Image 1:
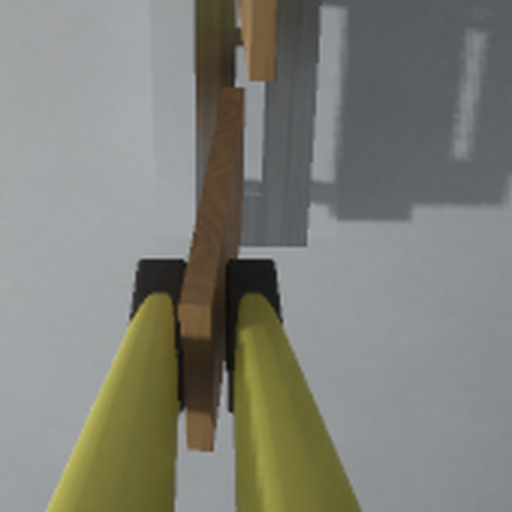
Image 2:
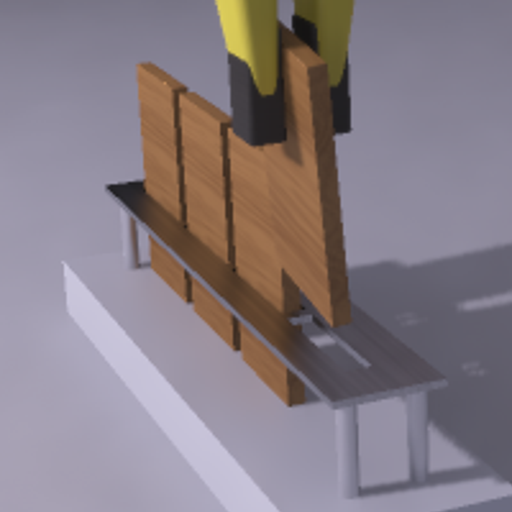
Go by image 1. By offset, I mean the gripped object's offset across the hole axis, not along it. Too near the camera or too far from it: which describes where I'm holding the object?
Too far from it.
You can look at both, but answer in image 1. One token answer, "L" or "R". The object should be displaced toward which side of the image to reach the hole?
R
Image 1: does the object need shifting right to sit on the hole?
yes
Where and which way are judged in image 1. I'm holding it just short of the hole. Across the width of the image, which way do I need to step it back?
To the right.
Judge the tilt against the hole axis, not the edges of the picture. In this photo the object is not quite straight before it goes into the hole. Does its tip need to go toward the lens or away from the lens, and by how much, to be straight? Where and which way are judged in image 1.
Away from the lens, 8°
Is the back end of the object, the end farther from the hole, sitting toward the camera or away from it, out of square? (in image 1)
Away from it
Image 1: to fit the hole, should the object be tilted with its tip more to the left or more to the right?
left
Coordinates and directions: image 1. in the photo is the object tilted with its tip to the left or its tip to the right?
right
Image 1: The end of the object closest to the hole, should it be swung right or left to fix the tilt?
It should be swung left.
